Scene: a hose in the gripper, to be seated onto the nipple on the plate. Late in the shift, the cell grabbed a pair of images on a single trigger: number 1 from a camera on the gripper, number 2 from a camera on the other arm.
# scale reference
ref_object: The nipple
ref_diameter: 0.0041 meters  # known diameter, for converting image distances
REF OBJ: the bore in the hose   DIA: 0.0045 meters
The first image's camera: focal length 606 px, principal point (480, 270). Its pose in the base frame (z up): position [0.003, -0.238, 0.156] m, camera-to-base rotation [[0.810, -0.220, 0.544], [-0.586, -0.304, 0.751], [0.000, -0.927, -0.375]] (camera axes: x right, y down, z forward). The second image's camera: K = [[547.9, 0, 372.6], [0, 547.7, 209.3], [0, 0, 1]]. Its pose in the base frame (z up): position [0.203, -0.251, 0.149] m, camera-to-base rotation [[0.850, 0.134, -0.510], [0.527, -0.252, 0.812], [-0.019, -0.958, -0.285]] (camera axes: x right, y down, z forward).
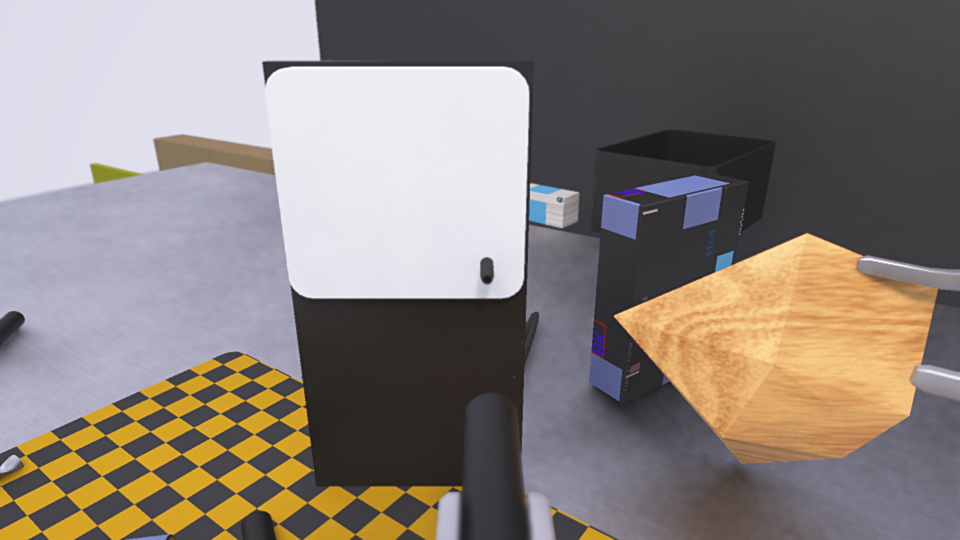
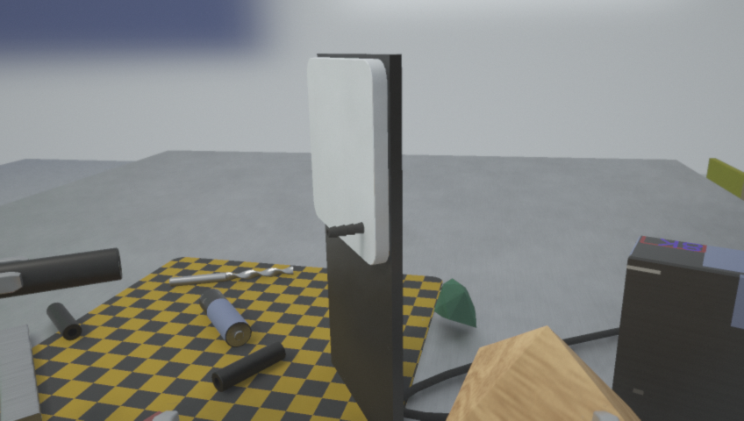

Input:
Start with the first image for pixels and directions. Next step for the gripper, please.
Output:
It's lined up and straight, so guide it straight on.
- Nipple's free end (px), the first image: (487, 279)
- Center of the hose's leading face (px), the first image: (491, 414)
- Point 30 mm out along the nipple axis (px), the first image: (488, 328)
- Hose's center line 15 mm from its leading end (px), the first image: (492, 469)
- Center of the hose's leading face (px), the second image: (119, 263)
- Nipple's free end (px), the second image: (327, 232)
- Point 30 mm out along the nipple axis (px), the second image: (237, 246)
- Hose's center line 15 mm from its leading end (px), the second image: (62, 271)
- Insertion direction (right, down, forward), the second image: [0.92, -0.13, 0.36]
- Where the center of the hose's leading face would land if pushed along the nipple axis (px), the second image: (327, 232)
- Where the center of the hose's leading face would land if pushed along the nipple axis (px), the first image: (487, 279)
